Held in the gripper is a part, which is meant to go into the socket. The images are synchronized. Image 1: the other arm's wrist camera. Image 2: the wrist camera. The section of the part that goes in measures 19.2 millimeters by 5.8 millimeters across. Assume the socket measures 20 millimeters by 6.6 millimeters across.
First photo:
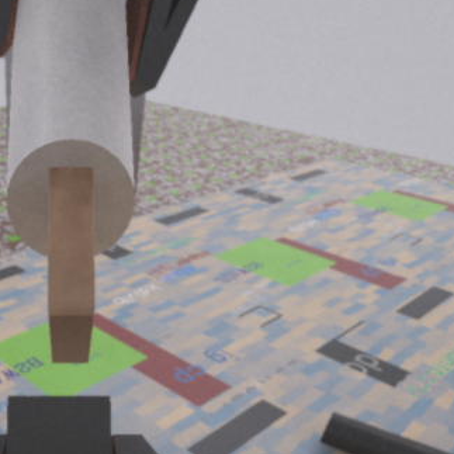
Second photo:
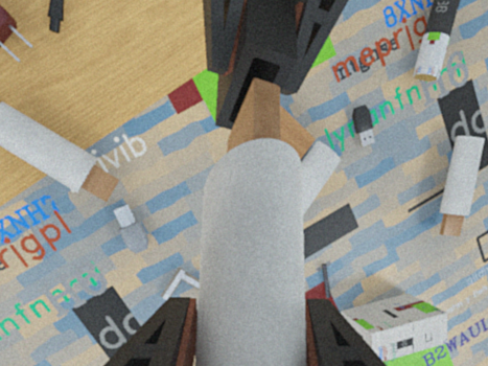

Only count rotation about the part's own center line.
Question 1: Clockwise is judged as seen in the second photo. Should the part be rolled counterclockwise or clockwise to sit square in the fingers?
counterclockwise
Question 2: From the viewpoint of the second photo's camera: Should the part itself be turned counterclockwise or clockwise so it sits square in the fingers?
counterclockwise
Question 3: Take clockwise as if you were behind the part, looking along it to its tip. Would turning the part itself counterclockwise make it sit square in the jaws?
yes
